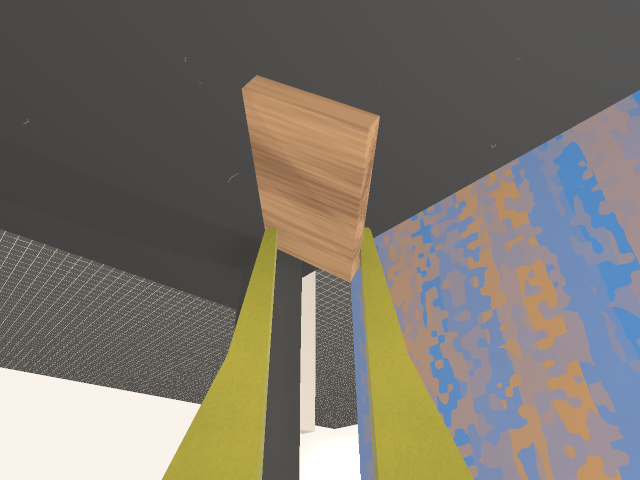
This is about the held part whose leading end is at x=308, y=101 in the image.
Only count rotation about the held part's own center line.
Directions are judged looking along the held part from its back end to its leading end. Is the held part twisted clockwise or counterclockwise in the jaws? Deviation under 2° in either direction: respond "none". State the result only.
counterclockwise
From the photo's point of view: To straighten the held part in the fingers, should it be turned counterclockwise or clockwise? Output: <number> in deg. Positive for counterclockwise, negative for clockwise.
28.8
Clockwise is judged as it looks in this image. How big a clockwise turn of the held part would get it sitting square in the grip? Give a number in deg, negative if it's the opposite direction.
-28.8
